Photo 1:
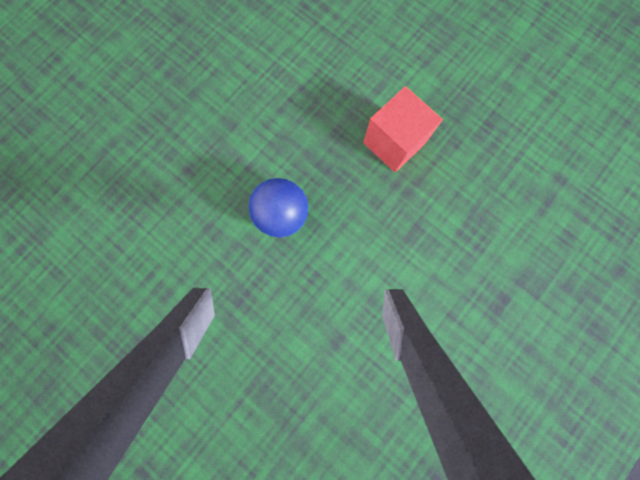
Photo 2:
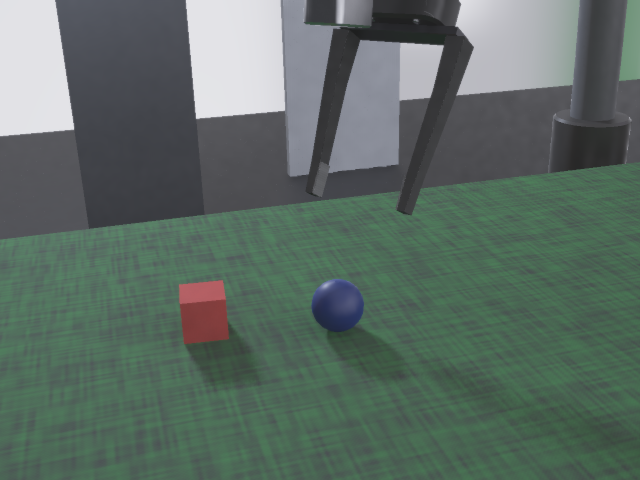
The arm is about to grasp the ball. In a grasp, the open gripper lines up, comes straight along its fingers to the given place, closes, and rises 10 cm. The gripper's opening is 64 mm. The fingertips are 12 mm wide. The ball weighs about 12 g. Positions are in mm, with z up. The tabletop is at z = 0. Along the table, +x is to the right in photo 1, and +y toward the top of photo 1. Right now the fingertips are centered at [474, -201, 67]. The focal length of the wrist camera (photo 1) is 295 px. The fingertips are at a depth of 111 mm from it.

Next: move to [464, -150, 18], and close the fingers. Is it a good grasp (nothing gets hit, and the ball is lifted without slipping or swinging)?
Yes.
